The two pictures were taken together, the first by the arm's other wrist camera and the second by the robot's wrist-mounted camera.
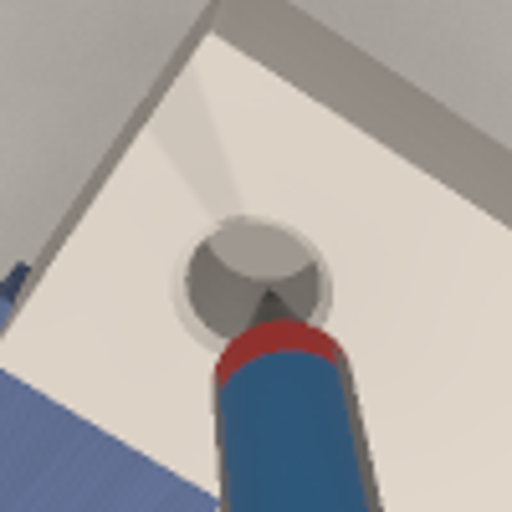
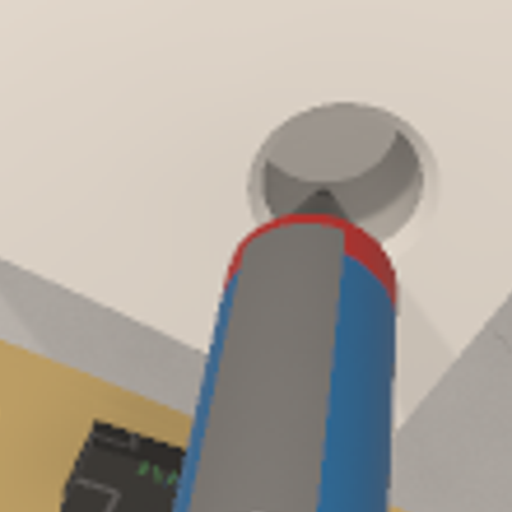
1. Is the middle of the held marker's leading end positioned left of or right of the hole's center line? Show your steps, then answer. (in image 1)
Leading end at (269, 295), hole at (251, 290)
Gap along the axis ≈ 1.4 mm
Pushed straight in, it lands at (270, 291)
Its miss has a component of 18.4 px right
Scale that way ≈ 7.44 px/mm
Offset = 18.4 / 7.44 = 2.5 mm
So: Right
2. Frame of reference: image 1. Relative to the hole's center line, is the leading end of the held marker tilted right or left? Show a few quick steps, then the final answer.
Leading end at (269, 295)
30 mm back along its center line: (286, 407)
If it were straight, that would be at (250, 406)
The difference has a component of 35.4 px right
At about 8.44 px/mm, that's 35.4 / 8.44 = 4.2 mm
Its rear end leans asin(4.2 / 30) = 8° that way, so its leading end points left
So: Left
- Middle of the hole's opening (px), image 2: (344, 189)
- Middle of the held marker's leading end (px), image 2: (323, 194)
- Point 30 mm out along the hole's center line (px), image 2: (375, 309)
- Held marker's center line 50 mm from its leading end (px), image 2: (294, 419)
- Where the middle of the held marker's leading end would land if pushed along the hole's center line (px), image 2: (322, 189)
